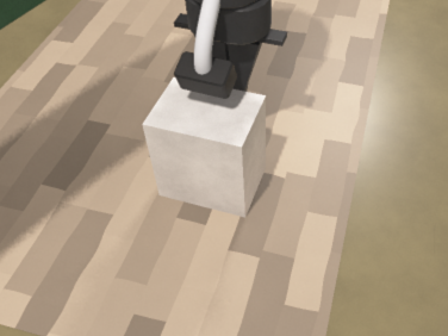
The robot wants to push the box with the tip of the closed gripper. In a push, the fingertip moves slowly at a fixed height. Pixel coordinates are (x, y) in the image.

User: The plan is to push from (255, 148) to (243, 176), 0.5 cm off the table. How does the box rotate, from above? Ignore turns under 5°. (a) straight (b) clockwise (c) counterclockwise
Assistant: b

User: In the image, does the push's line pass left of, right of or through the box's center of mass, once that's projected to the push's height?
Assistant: Right of it

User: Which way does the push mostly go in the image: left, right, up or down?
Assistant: down
